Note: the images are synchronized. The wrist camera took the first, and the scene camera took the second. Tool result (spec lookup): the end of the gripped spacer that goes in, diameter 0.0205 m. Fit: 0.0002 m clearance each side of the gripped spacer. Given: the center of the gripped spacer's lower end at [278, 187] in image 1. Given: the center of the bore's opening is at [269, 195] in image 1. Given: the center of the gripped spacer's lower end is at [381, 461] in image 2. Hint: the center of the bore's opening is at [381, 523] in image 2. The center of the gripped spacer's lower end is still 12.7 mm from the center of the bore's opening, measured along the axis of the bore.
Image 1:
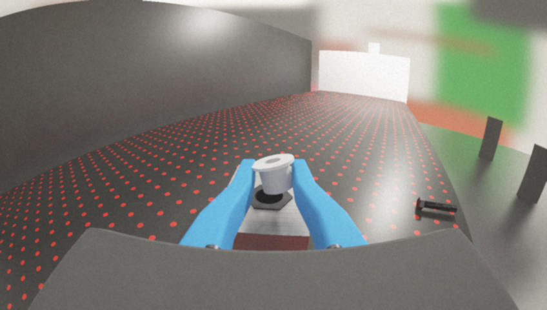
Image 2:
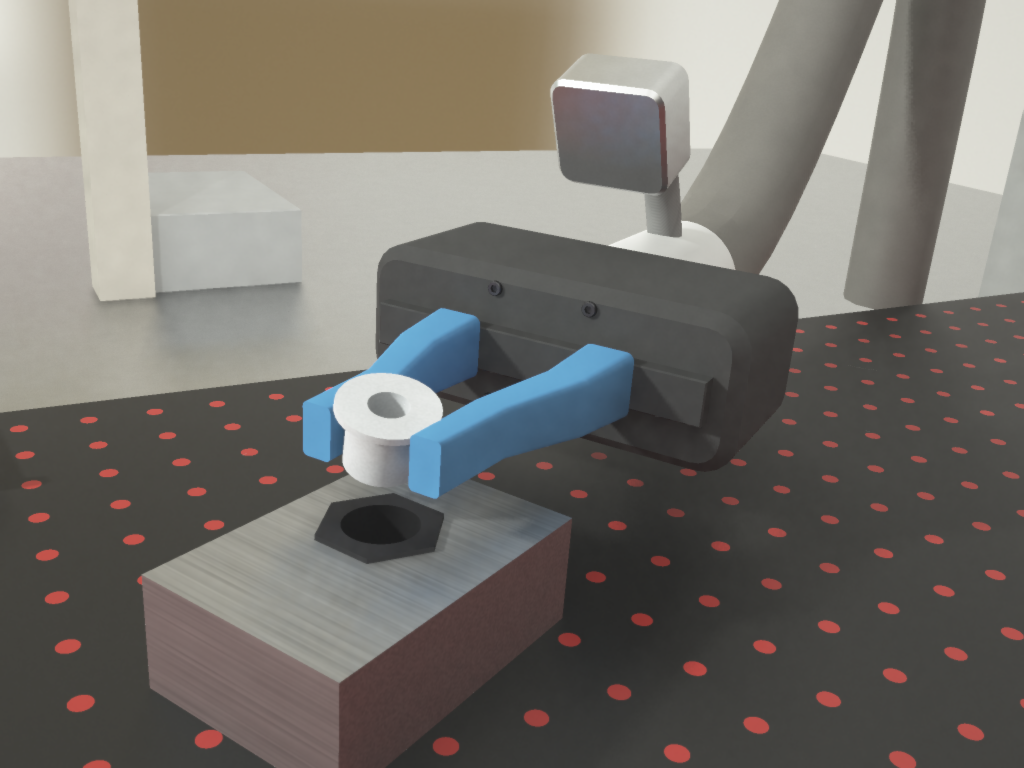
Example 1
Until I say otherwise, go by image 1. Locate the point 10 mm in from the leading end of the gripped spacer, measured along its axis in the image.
[275, 173]
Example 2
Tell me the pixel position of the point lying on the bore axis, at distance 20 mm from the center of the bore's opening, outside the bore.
[268, 171]
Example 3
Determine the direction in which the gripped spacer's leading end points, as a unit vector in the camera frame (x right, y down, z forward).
[0.22, 0.95, 0.24]
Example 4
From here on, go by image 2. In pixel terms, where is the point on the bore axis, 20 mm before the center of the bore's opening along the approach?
[382, 454]
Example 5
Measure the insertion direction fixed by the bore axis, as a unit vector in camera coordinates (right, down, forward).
[-0.07, 0.93, 0.36]
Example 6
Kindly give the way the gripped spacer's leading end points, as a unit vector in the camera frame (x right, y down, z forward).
[-0.18, 0.80, 0.57]
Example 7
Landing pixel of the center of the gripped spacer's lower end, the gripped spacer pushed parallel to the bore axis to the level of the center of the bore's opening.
[380, 503]
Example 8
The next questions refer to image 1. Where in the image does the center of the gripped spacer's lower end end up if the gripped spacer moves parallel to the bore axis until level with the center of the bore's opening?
[278, 202]
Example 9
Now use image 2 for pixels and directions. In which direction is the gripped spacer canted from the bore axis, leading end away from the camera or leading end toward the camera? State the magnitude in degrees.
away, 14.7 deg
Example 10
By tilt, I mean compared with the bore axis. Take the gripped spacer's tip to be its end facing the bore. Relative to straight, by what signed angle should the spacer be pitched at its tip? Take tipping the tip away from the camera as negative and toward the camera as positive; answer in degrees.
+14.7°
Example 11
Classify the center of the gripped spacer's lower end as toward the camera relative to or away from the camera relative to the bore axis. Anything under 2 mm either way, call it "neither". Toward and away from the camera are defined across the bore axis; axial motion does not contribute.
away
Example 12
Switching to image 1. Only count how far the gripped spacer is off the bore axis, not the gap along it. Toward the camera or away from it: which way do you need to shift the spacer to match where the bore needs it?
Away
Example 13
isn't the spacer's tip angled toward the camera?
yes
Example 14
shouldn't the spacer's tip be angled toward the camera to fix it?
no
